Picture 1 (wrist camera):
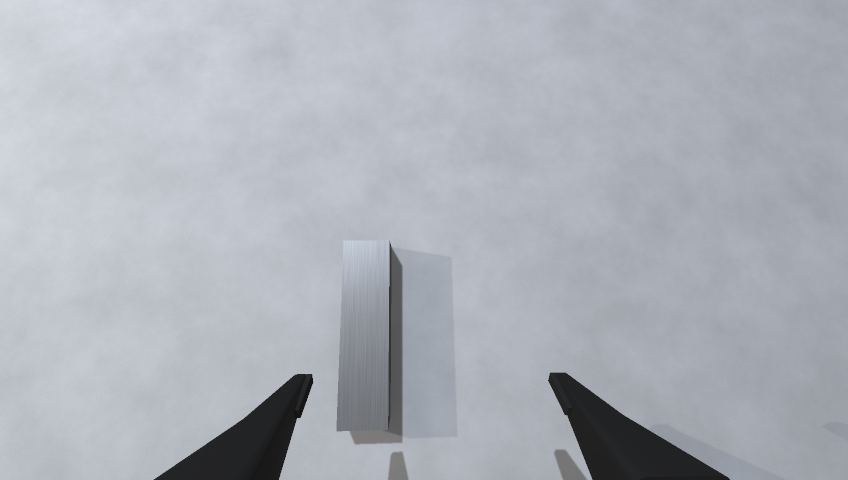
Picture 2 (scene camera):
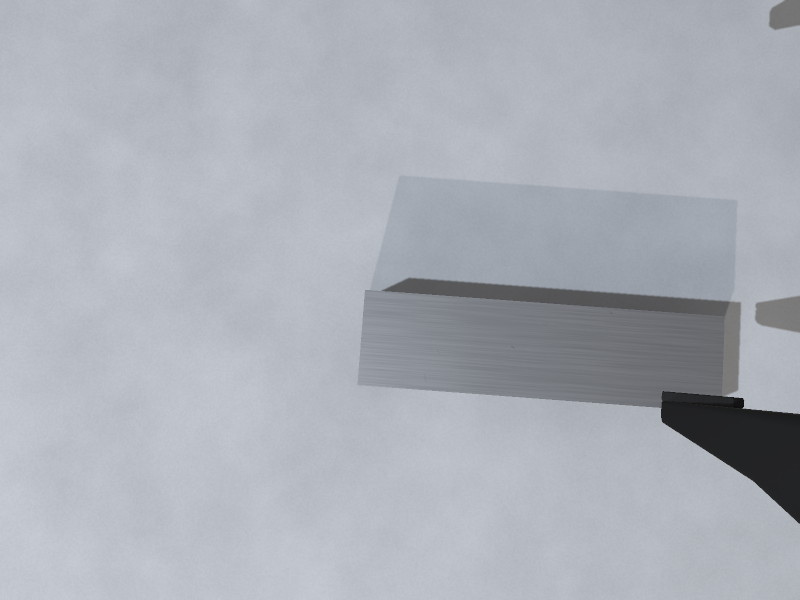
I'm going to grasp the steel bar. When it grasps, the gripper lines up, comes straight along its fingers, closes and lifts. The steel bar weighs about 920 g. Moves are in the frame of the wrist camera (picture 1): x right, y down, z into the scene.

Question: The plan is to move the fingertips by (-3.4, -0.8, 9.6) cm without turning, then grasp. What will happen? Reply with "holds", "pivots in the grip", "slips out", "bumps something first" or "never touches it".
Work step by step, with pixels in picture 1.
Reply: Open fingertips: (310, 313) and (454, 313)
Their height above the table: 1.8 cm
Way in: clear.
The fingers overlap it by 1.3 cm from their tips.
Width at the pads: 3.4 cm
Once gripped, the pads press on it head-on.
Weight: about 920 g
Center of mass: (367, 329)
The pads can hold that.
Answer: holds
